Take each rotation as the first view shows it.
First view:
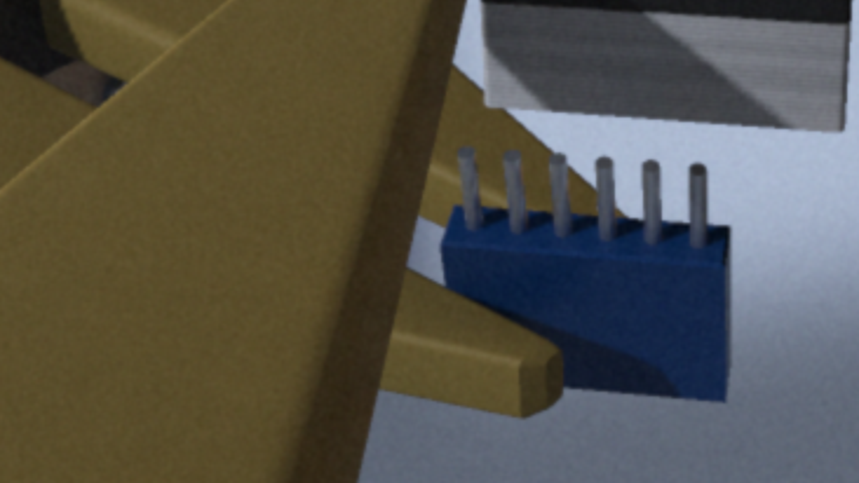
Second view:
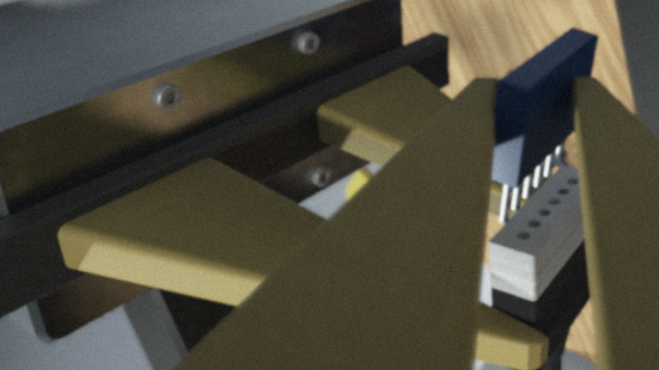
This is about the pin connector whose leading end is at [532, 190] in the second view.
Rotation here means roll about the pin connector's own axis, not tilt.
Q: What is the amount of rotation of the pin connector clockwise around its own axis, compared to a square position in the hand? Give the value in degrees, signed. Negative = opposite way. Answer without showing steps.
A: -27

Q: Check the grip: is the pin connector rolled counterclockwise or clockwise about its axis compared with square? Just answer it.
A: counterclockwise
